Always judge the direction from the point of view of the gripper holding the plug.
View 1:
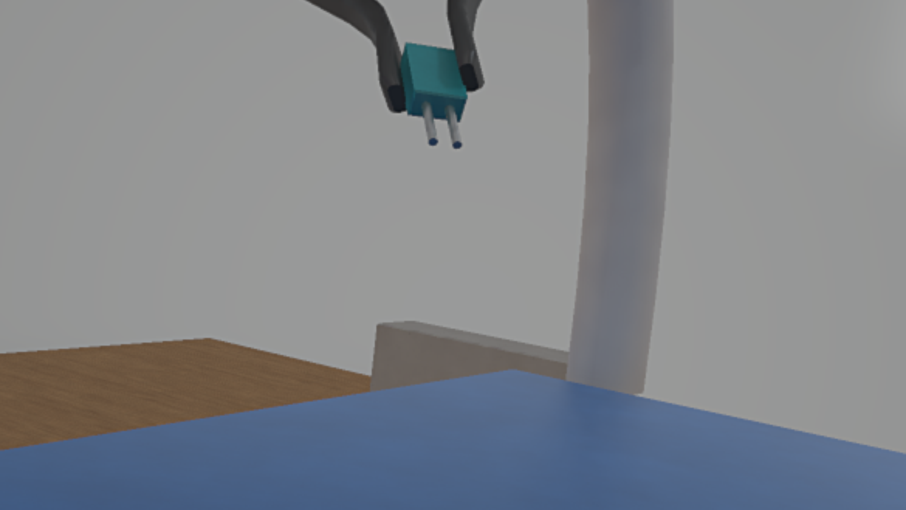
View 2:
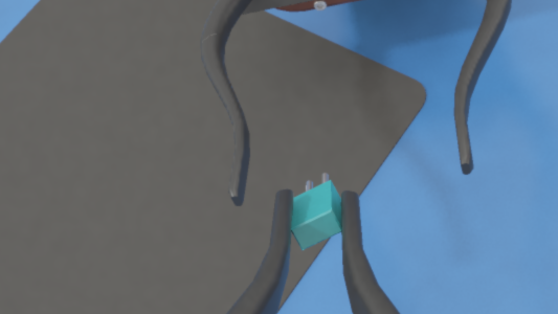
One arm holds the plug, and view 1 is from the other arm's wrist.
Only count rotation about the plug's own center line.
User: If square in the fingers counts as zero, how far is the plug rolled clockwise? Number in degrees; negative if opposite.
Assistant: -29
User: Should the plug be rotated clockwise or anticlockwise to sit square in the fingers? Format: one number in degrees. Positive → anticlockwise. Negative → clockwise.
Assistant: -29
